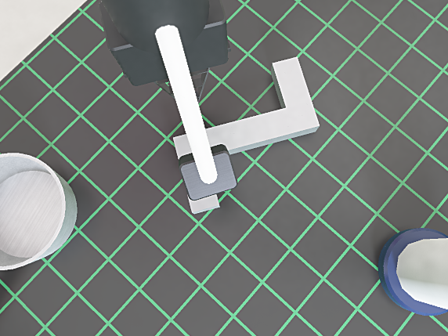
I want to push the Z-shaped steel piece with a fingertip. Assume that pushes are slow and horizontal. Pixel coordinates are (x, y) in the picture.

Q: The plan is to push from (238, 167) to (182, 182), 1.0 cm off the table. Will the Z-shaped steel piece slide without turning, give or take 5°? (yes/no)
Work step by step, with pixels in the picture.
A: In the picture, it goes mostly left.
The center of mass is at (246, 134).
The push's line passes below the center of mass.
Pushing left, below the center of mass, turns it clockwise.
Answer: no
